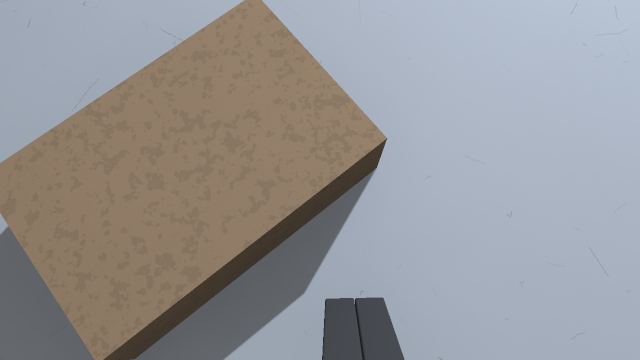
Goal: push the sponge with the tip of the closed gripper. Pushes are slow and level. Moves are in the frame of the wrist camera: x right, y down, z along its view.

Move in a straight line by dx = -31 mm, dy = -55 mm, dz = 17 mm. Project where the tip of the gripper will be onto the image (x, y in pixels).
[250, 136]

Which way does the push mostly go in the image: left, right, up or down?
up

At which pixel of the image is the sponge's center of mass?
[196, 172]

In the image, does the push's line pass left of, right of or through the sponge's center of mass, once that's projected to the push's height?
Right of it

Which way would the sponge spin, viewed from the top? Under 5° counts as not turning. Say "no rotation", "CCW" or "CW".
CCW

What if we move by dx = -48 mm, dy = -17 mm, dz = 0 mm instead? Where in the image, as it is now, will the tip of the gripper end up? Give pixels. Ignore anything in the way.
[179, 269]
